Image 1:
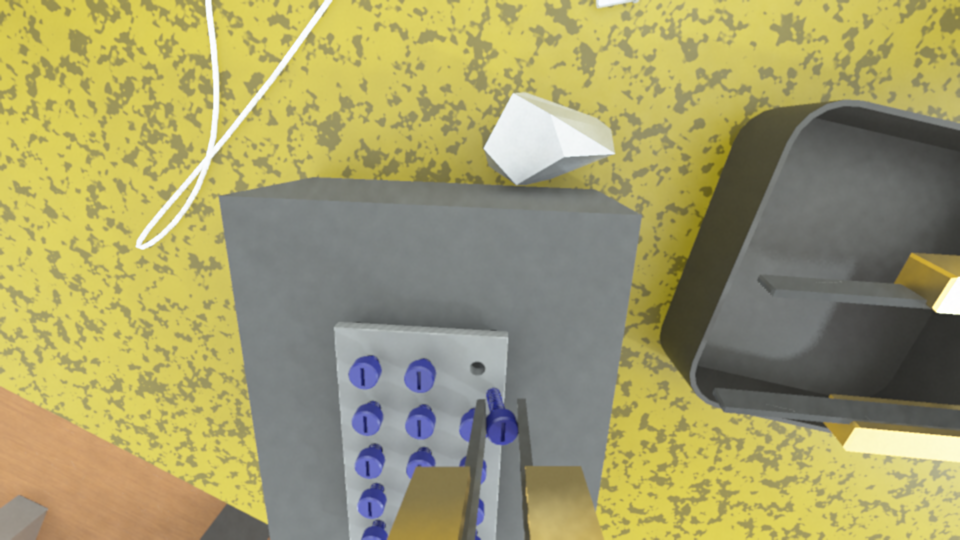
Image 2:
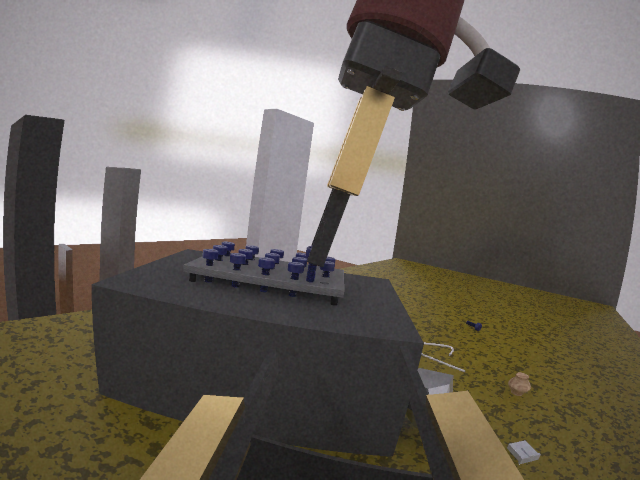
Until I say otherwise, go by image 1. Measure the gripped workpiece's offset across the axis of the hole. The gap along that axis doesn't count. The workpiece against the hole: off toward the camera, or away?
away
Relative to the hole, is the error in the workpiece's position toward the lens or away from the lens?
Away from the lens
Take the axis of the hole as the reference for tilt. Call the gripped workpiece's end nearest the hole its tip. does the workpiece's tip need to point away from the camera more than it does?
no
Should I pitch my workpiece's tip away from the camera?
No.
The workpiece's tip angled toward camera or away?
away
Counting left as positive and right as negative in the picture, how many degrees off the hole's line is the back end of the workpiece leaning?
-9.7°
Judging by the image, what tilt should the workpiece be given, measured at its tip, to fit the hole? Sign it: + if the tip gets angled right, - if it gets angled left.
9.7°
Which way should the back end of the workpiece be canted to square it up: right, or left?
It should be canted left.
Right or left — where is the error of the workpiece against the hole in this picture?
Right
